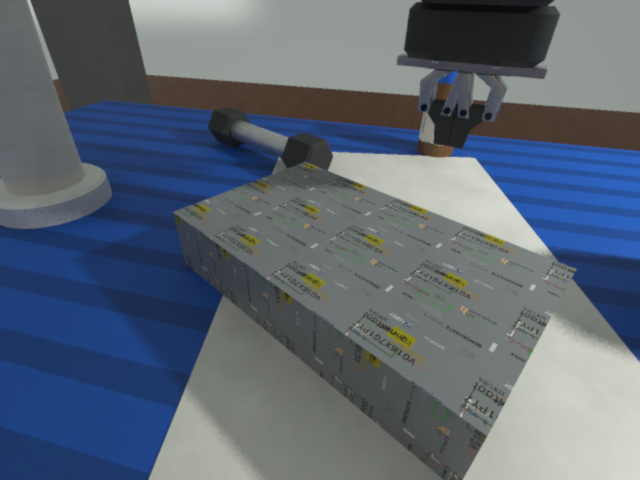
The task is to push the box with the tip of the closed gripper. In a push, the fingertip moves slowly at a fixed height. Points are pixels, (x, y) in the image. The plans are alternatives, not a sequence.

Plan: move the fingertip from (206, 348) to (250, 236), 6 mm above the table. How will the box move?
It slides, and turns clockwise by about 30° (seen from above).

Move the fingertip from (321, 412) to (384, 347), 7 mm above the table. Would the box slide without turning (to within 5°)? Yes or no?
No

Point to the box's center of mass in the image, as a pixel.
(352, 265)

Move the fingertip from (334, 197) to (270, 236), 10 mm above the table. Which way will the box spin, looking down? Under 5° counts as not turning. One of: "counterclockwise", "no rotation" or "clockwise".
counterclockwise

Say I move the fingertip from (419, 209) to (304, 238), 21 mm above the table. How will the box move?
It slides, and turns counterclockwise by about 30° (seen from above).

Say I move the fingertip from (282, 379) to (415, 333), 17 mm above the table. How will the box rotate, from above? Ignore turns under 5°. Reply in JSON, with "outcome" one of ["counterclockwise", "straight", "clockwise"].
{"outcome": "counterclockwise"}
